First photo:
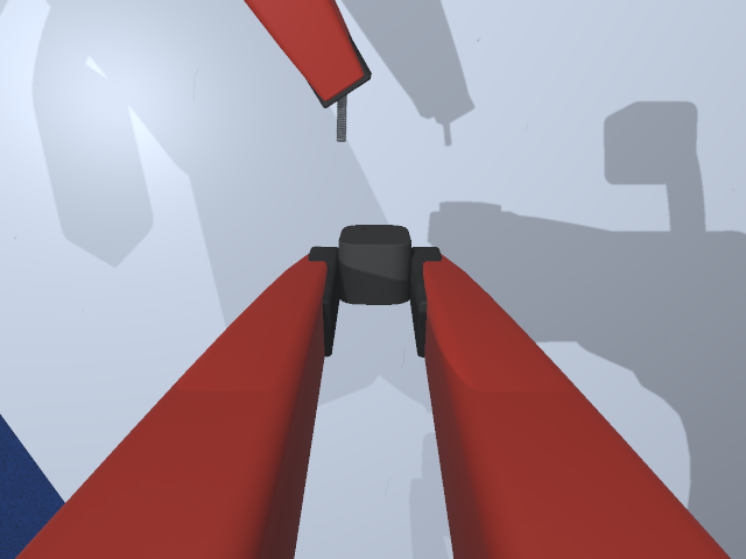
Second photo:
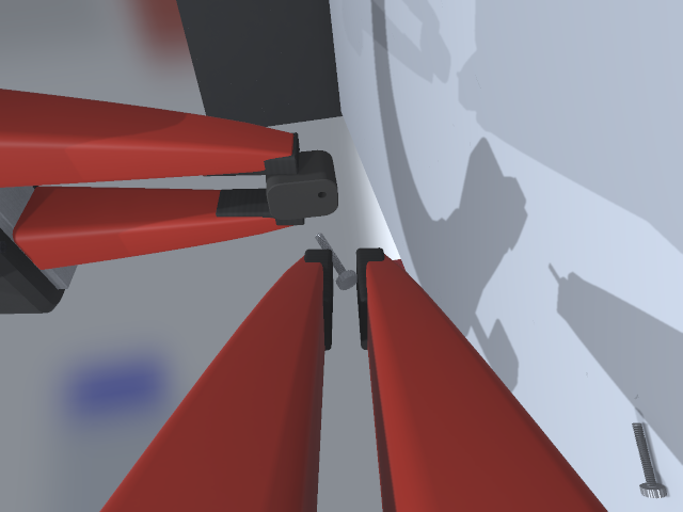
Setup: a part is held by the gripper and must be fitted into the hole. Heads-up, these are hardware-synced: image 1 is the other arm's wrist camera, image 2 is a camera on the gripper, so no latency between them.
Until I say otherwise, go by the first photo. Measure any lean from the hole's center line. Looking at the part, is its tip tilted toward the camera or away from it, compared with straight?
toward
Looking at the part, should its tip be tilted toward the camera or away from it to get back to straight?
away
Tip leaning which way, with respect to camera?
Toward the camera.
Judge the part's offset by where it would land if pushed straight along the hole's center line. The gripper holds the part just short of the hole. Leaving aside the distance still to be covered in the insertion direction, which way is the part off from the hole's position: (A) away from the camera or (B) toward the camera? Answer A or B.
B
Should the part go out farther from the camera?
Yes
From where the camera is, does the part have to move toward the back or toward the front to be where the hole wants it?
back
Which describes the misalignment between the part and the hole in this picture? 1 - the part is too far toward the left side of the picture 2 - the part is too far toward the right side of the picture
1
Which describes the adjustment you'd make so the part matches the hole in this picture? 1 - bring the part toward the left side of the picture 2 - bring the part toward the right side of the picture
2
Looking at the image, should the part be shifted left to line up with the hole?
No
